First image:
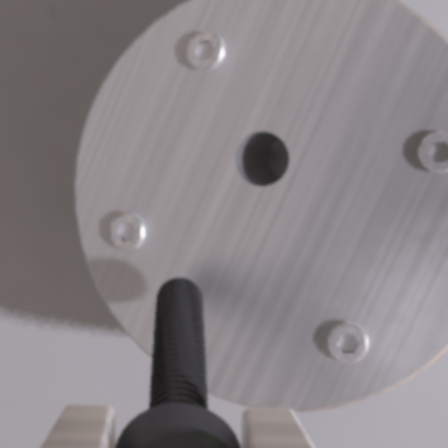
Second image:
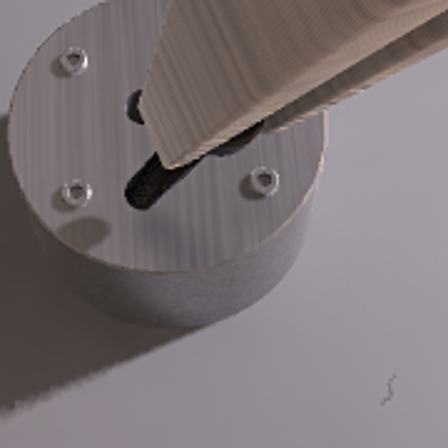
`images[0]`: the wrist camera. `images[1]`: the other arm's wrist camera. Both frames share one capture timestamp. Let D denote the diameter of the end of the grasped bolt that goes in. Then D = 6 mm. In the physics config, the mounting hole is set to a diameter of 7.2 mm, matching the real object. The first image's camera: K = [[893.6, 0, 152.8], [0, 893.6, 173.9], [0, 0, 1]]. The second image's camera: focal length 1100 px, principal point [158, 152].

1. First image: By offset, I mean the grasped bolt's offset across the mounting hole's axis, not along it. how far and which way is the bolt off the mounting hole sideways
9.3 mm left
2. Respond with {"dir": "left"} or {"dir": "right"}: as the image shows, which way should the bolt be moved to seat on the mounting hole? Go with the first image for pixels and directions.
{"dir": "right"}
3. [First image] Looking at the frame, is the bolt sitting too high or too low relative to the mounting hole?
Too low
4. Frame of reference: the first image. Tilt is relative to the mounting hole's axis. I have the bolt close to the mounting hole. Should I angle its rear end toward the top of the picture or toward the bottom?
Top
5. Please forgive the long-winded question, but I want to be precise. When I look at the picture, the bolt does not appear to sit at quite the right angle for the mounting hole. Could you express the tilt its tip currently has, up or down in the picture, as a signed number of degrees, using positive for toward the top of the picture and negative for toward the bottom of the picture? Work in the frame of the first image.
+14°
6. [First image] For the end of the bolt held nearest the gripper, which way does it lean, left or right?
right
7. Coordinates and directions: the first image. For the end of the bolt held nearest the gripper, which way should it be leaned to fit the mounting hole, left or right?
left
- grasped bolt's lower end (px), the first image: [179, 297]
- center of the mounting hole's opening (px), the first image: [261, 158]
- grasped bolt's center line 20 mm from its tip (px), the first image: [178, 372]
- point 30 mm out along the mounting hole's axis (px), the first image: [206, 160]
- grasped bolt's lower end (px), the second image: [140, 194]
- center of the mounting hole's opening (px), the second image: [144, 106]
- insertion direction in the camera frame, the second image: [0.04, 0.43, 0.90]
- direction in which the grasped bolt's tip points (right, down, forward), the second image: [-0.30, 0.33, 0.90]
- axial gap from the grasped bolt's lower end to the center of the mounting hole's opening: 6.5 mm
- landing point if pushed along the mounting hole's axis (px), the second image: [142, 209]
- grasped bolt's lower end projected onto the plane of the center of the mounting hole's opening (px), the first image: [192, 290]
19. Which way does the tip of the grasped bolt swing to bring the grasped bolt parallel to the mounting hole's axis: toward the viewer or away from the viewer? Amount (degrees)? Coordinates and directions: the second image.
8° toward
